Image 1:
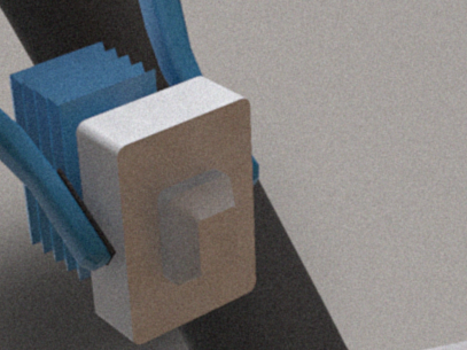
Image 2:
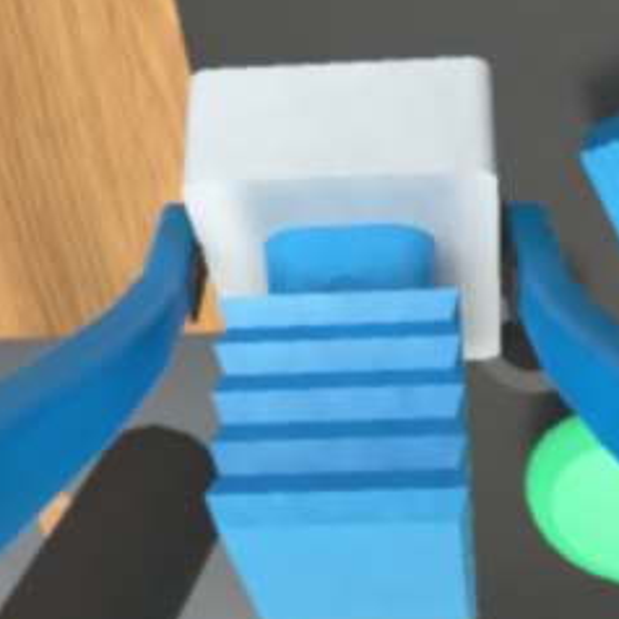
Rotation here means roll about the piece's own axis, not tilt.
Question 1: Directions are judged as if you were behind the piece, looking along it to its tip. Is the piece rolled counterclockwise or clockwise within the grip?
Counterclockwise

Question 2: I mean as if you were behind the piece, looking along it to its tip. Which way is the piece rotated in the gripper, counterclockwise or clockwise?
Counterclockwise

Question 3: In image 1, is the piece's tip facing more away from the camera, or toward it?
Toward

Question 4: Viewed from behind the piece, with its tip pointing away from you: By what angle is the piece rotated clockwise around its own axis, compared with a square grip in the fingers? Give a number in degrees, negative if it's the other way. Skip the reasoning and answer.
-5

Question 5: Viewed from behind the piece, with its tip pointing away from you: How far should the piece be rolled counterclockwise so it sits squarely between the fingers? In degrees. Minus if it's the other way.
-5
